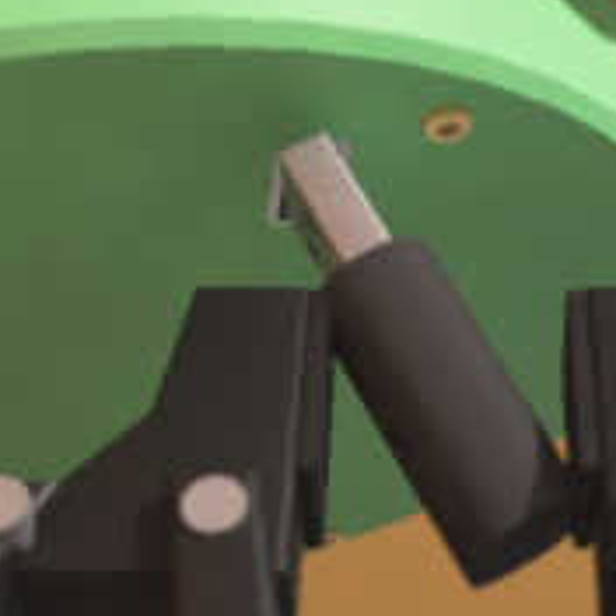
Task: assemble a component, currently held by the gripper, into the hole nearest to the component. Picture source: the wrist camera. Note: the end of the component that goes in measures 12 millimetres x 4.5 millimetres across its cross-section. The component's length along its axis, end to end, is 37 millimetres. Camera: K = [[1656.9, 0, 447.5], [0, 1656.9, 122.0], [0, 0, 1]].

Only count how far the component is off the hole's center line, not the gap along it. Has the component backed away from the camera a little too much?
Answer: No
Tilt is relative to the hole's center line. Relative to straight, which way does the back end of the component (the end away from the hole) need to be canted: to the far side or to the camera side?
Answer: Camera side
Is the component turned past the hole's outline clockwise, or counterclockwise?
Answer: counterclockwise
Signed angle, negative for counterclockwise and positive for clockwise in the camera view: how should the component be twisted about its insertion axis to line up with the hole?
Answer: 9°
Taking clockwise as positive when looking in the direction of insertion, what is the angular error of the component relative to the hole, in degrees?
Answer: -9°
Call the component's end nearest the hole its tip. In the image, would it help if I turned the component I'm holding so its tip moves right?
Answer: Yes
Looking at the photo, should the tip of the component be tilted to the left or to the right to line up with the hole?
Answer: To the right.
